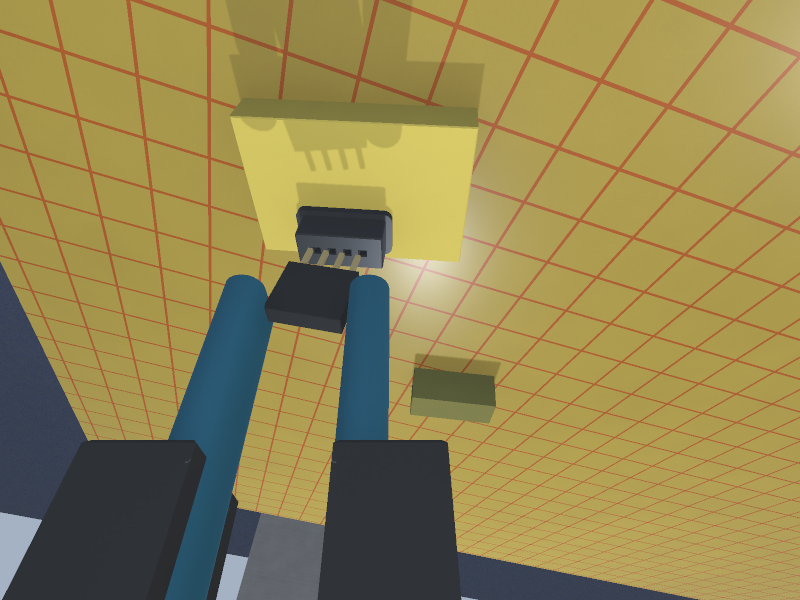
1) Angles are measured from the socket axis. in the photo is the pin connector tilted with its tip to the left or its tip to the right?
right
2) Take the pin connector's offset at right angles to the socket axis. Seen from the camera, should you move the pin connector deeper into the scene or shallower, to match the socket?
Deeper
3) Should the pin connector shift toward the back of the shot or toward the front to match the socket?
Toward the back
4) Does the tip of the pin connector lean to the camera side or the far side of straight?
It leans to the camera side, by 2°.
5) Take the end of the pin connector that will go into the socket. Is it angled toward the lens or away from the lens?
Toward the lens
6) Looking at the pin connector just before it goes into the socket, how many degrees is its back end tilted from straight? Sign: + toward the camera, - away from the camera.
-2°
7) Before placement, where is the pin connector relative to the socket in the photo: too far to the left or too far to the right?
It's too far to the left.
